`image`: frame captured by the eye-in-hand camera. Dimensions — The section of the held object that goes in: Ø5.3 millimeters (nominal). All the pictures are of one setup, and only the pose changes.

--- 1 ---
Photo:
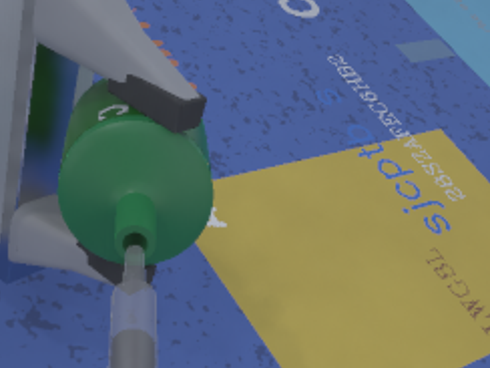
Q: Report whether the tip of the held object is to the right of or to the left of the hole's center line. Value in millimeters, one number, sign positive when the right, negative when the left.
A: 0
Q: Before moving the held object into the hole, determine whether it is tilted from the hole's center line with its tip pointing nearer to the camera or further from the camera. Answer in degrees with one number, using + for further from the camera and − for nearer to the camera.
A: 0.0
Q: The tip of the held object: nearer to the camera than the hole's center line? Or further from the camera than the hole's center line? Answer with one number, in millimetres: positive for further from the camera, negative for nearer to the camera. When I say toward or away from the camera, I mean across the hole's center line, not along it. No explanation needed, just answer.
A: 0
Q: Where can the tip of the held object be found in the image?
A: [135, 253]

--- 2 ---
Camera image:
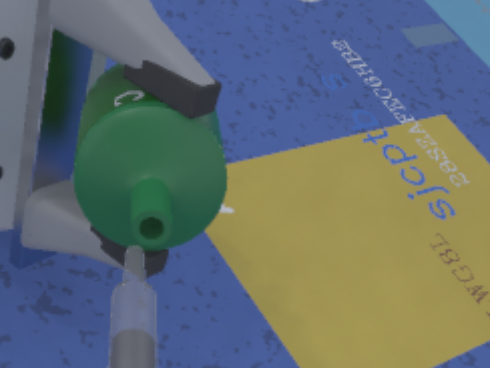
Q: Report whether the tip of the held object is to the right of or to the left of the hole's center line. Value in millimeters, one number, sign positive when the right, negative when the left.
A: -4
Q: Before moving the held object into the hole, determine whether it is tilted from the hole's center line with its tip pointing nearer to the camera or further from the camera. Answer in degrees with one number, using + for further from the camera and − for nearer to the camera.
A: 1.0
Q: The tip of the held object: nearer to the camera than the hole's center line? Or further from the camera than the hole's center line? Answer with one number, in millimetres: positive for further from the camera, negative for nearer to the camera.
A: 1
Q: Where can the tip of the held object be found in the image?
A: [135, 253]

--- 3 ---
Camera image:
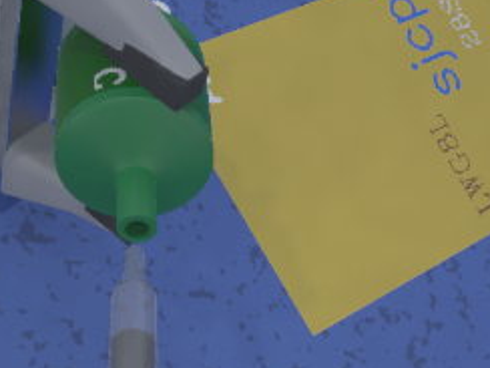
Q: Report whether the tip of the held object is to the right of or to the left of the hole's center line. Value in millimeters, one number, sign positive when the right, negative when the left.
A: -1
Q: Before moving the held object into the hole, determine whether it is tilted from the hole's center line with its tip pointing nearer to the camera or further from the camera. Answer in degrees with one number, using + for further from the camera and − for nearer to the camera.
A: 19.1
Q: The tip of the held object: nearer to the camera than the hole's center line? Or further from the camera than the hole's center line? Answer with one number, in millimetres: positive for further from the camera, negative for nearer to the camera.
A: -2
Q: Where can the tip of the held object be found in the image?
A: [135, 253]

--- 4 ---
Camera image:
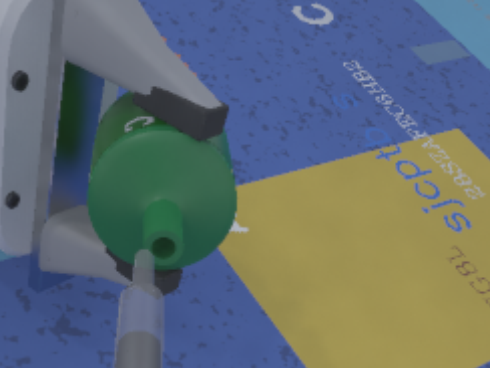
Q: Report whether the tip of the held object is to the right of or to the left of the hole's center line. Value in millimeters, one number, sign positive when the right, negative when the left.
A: -5
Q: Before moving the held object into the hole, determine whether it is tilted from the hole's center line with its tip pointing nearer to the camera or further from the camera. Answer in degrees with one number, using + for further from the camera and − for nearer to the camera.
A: 0.1
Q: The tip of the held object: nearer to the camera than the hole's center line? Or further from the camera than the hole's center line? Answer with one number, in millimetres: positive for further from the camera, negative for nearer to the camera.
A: -3
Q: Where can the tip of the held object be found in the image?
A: [144, 257]

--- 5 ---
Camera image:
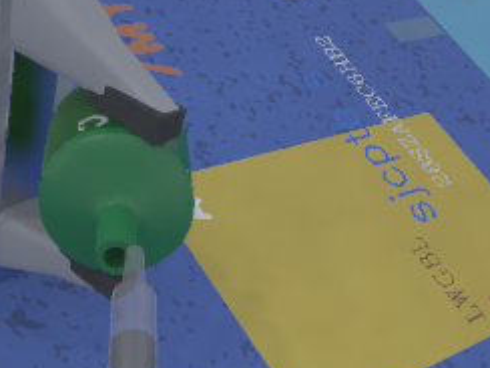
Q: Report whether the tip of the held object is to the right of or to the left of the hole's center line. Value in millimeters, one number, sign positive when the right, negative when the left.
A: 5
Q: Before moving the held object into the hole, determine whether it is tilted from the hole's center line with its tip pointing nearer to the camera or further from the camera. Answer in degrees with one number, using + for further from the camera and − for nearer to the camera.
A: 2.5
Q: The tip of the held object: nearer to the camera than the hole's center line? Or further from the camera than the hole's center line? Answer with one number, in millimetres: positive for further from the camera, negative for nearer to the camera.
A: -3
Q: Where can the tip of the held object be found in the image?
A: [135, 253]

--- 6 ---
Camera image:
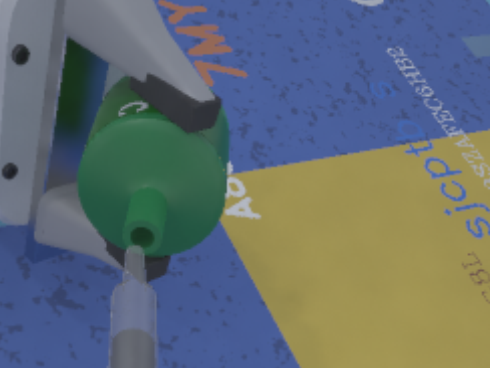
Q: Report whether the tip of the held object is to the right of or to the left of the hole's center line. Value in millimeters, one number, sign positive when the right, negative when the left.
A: -1
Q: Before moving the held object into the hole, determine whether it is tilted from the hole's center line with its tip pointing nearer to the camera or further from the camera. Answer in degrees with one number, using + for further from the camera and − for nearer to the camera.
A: 3.3
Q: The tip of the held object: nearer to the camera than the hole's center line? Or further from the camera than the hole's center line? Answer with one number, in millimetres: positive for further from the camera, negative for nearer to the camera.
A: -3
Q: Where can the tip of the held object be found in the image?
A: [135, 253]
